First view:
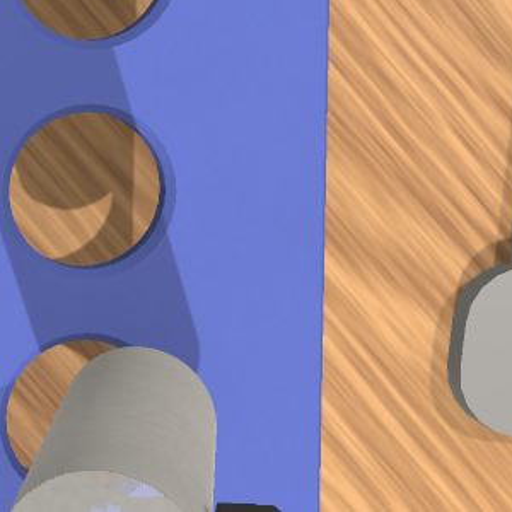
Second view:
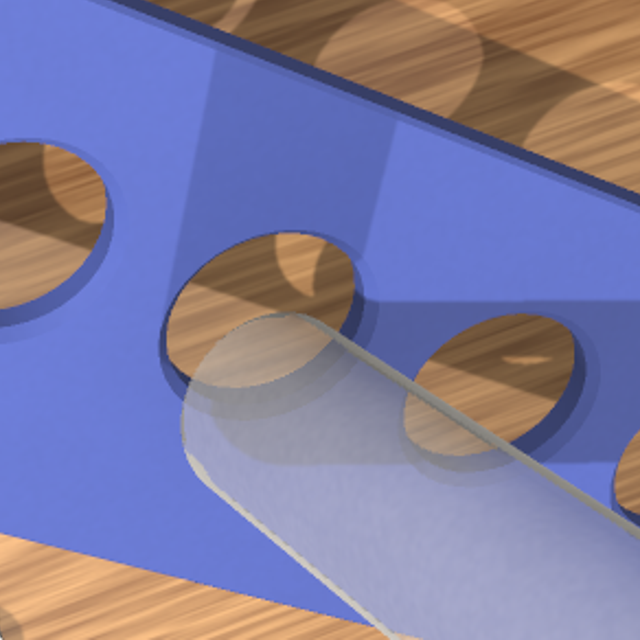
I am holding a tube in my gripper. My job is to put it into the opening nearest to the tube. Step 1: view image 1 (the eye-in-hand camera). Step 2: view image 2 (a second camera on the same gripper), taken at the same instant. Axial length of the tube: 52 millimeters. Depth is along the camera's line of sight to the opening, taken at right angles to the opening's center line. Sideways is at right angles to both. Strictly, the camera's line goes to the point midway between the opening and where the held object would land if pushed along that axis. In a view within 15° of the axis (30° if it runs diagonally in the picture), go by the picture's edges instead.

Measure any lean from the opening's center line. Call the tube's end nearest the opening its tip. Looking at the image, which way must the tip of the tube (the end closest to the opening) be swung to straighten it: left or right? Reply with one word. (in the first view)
left
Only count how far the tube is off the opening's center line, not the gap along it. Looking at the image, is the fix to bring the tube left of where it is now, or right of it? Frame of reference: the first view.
The fix is to bring it left.
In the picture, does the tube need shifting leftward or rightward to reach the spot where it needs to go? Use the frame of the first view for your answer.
It needs shifting leftward.
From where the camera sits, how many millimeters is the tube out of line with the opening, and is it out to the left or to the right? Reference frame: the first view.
4 mm, to the right
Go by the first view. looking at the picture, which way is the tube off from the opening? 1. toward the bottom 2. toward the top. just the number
2
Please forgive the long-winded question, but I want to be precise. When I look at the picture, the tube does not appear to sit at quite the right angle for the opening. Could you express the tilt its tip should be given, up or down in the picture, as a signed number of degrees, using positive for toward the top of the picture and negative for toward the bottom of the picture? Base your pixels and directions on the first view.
+1.7°
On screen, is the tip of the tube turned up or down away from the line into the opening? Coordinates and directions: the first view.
down
